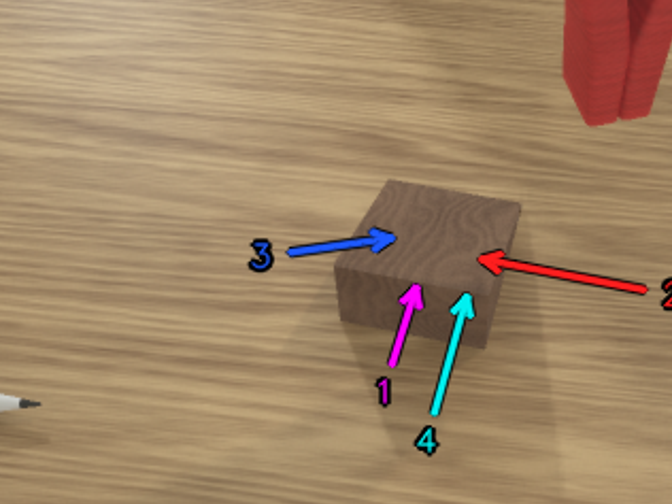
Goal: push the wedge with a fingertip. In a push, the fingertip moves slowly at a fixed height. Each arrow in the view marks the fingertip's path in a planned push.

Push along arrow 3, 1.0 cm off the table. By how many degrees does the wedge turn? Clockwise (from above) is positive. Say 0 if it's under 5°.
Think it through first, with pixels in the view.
The push goes from [290, 252] to [390, 238].
In the view, it goes mostly right.
The center of mass is at [428, 263].
The push's line passes above the center of mass.
Pushing right, above the center of mass, turns it clockwise.
Answer: 12
